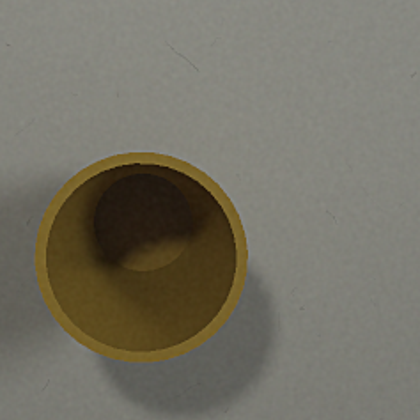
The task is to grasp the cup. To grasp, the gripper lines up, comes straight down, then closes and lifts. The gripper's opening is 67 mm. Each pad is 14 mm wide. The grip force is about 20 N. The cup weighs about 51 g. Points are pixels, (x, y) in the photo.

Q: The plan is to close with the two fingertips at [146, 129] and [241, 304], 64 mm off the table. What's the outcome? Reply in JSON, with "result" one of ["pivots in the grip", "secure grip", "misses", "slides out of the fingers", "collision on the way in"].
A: {"result": "secure grip"}
